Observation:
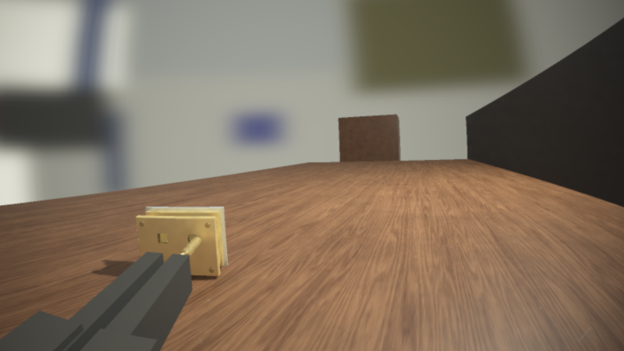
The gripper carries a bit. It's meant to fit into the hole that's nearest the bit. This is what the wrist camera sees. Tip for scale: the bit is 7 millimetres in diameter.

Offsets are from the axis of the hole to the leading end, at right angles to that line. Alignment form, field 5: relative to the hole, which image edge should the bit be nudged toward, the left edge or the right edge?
Left edge
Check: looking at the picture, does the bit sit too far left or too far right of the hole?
Too far right
